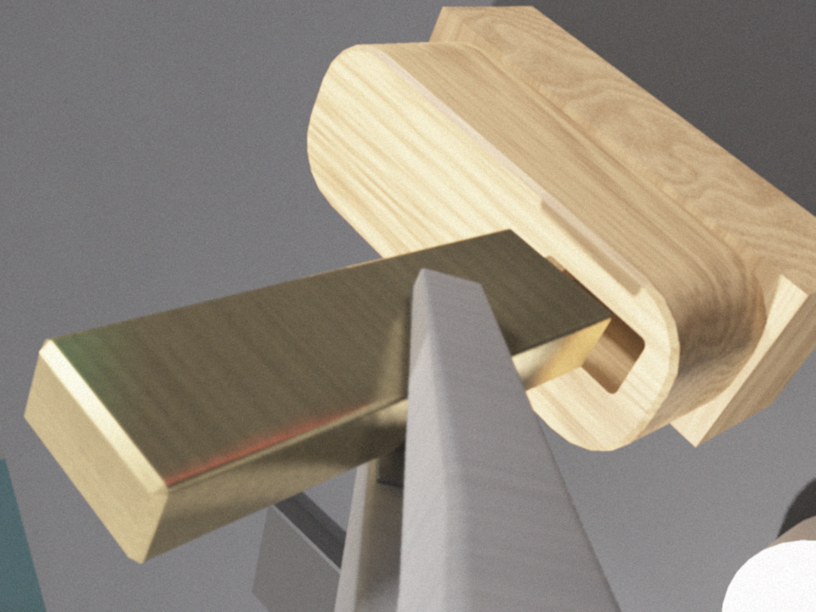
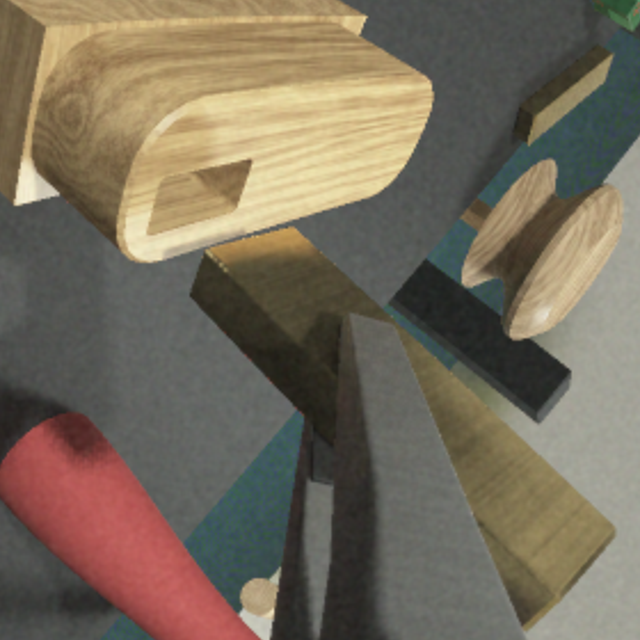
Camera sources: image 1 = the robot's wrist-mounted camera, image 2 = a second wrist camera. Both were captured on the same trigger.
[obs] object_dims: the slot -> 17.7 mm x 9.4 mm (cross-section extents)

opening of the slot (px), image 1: [579, 324]
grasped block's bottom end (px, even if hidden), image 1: [546, 296]
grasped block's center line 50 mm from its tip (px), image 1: [204, 411]
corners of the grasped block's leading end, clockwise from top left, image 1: [513, 233], [609, 314], [580, 360], [489, 279]
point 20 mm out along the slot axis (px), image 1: [473, 361]
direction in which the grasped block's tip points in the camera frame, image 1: [0.66, -0.19, 0.73]
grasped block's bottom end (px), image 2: [239, 257]
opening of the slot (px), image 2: [201, 196]
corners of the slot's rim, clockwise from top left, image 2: [160, 178], [254, 157], [236, 211], [144, 237]
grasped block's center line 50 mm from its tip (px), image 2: [506, 517]
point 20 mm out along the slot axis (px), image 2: [303, 278]
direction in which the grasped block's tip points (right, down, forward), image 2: [-0.67, -0.65, 0.36]
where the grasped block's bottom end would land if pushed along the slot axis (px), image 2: [200, 224]
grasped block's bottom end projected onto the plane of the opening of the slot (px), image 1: [588, 282]
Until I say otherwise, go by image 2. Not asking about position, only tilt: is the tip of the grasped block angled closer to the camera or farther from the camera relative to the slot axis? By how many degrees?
farther, 1 degree
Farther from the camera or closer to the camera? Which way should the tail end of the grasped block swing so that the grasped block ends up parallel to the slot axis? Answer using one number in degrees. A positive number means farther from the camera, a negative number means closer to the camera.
1
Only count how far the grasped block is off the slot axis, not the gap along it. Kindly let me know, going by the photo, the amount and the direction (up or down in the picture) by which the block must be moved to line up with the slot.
Up, 3.2 mm
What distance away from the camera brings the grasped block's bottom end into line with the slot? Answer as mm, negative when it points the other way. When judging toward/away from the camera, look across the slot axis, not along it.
-4.6
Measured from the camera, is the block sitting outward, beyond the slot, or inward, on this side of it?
Outward
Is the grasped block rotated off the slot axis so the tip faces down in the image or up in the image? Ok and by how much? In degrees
up, 4 degrees
